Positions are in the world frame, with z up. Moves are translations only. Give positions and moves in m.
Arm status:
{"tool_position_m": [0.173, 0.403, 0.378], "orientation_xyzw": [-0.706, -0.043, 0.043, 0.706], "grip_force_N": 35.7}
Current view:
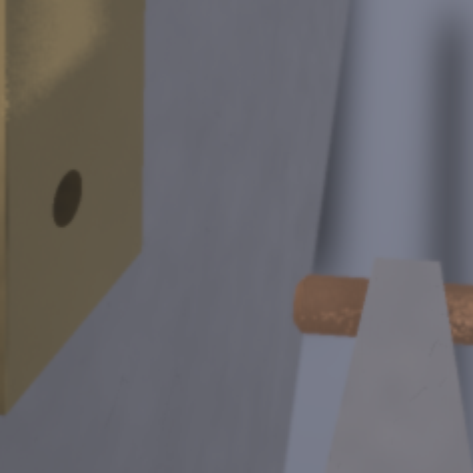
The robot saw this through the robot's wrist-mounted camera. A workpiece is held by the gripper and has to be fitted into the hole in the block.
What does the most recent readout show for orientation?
[-0.706, -0.043, 0.043, 0.706]

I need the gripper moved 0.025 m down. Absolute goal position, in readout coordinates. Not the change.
[0.173, 0.403, 0.353]
